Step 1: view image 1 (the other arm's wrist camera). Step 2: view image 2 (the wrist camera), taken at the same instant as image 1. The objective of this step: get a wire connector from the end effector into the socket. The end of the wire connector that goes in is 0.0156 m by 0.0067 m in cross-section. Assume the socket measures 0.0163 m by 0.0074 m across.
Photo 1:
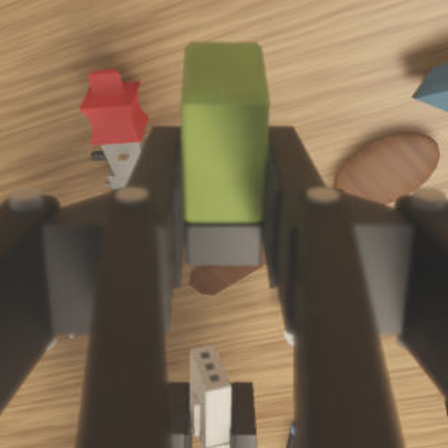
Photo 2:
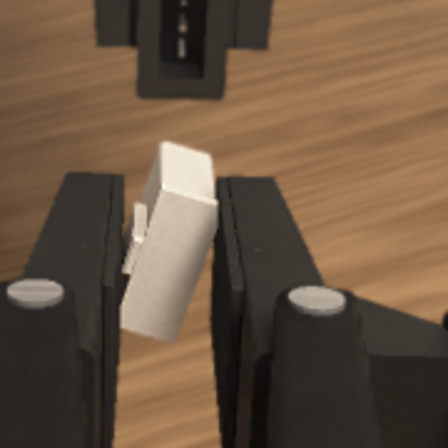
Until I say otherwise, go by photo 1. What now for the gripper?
Tilt the wire connector's back end 5 deg farther from the camera, pivoting on its leading end. Twist it 17 deg counterclockwise, as seen from its back end. Shift the wire connector 3 mm right and 7 mm closer to the camera. Then push it straight in.

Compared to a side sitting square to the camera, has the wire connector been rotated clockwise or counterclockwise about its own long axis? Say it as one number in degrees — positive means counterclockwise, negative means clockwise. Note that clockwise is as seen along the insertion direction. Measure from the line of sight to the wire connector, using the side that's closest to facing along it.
-17

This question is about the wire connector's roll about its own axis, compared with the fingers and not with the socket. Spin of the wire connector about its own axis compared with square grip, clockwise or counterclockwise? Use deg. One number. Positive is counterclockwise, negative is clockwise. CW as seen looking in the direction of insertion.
-17
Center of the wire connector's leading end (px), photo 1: (209, 366)
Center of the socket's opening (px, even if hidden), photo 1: (222, 227)
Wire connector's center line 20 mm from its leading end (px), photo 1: (209, 422)
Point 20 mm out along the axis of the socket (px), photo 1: (221, 299)
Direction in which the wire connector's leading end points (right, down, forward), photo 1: [0.00, -0.88, -0.48]
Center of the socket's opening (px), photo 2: (183, 31)
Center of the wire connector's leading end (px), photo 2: (167, 203)
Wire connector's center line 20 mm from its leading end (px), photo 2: (168, 263)
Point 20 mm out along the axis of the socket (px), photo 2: (185, 71)
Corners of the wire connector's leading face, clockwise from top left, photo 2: (161, 139), (212, 155), (172, 265), (123, 250)
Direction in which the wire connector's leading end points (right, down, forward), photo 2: [0.02, -0.35, 0.93]
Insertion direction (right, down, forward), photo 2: [0.02, -0.44, 0.90]
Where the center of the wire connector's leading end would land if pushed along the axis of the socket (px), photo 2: (165, 73)
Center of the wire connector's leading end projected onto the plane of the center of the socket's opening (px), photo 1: (209, 206)

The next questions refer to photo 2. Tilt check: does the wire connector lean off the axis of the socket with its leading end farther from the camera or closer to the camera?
Farther

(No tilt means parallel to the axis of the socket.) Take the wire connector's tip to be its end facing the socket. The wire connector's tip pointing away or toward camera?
away
